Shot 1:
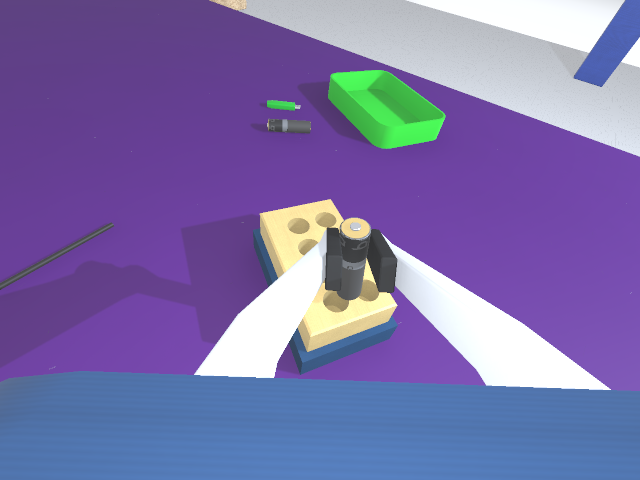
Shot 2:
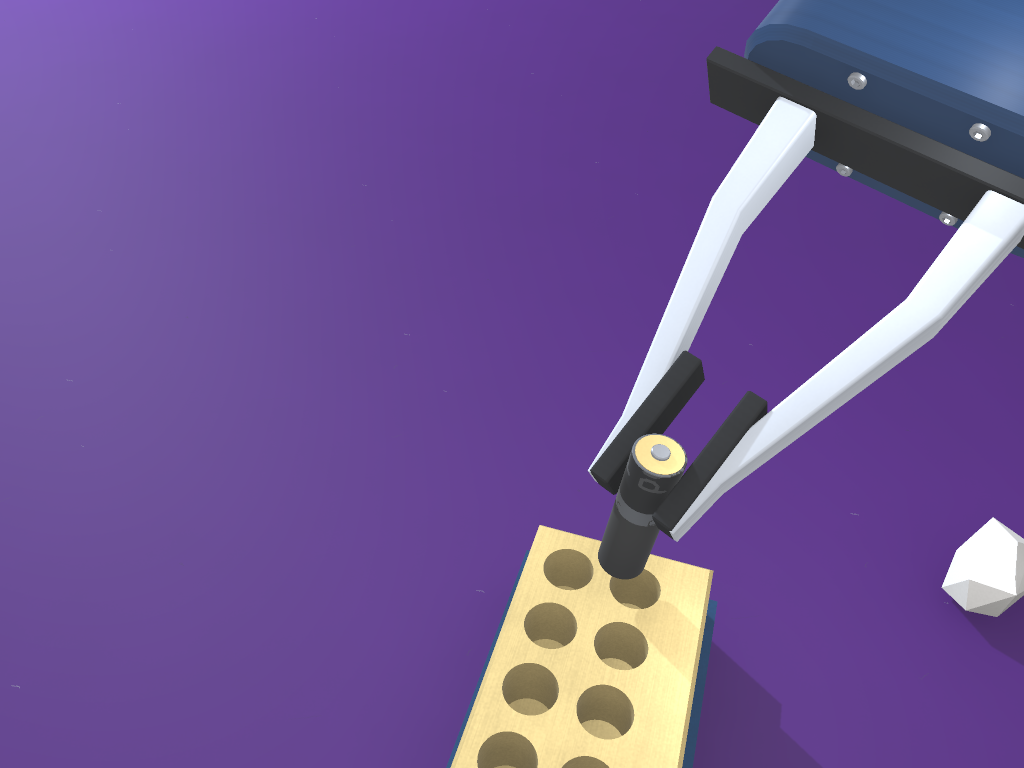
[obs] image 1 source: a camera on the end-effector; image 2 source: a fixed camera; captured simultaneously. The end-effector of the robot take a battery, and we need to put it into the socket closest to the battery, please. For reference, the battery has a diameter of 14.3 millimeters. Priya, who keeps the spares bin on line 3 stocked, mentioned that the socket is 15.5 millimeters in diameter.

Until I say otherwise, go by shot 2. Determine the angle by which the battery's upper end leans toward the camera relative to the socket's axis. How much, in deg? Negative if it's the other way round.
4

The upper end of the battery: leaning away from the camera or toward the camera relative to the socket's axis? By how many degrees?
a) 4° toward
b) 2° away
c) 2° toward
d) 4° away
a

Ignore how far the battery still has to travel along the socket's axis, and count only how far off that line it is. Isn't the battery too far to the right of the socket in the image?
No

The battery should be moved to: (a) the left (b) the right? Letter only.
b

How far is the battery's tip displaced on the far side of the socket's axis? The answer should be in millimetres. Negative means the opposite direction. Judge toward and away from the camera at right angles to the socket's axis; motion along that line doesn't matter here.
1.3

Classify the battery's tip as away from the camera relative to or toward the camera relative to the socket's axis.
away
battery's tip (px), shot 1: [348, 289]
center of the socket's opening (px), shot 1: [336, 300]
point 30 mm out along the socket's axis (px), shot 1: [344, 270]
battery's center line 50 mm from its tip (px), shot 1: [355, 227]
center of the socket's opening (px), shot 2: [635, 587]
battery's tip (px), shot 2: [621, 558]
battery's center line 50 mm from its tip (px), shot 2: [660, 454]
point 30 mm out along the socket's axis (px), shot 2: [649, 523]
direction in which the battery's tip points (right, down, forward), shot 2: [-0.10, 0.68, 0.73]
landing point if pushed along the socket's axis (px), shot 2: [617, 579]
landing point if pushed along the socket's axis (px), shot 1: [345, 299]

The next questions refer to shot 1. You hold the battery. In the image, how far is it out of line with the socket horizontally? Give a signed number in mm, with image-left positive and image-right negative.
-5.0 mm
